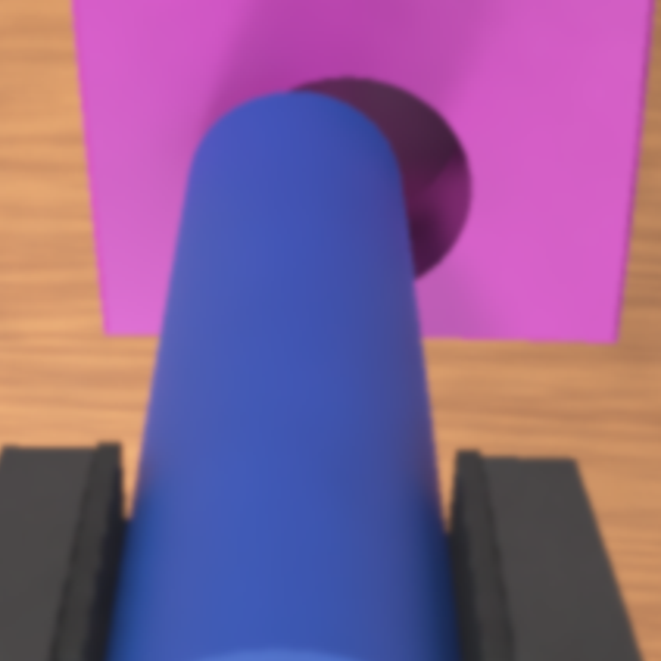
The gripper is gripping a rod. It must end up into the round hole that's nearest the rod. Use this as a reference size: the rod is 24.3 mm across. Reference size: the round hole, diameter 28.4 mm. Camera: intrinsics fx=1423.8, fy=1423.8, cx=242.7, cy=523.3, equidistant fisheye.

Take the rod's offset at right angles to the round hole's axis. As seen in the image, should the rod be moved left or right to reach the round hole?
Right

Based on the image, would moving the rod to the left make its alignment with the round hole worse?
Yes

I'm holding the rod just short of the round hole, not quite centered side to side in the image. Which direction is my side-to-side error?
Leftward.

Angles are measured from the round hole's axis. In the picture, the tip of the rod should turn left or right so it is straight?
right

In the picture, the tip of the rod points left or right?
left
